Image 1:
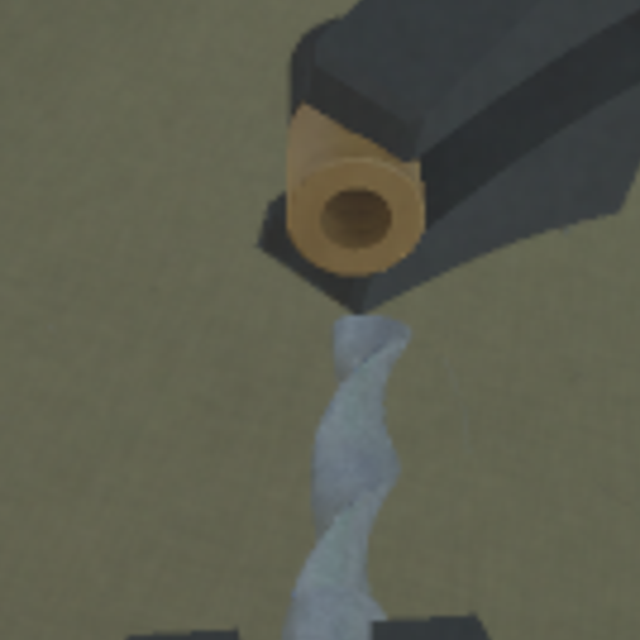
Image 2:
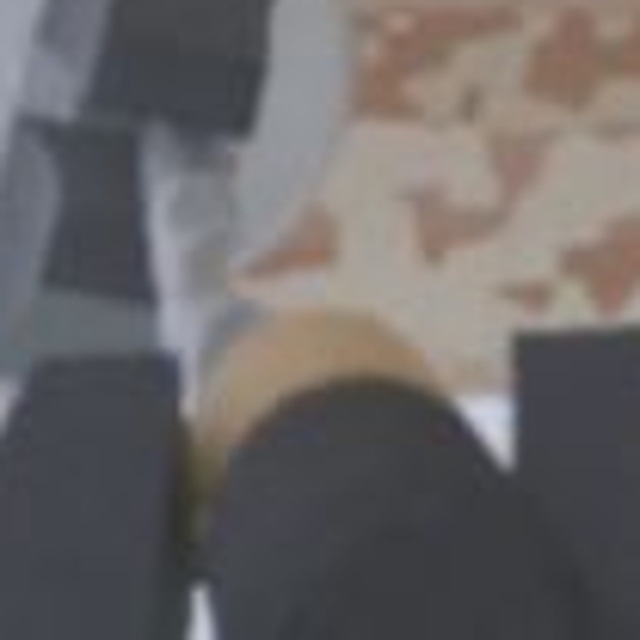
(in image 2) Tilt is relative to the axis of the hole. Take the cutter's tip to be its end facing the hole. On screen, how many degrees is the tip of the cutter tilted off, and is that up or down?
7°, down
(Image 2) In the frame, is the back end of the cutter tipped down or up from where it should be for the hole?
up
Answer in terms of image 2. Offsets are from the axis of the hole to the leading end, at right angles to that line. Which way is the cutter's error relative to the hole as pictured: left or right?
Left
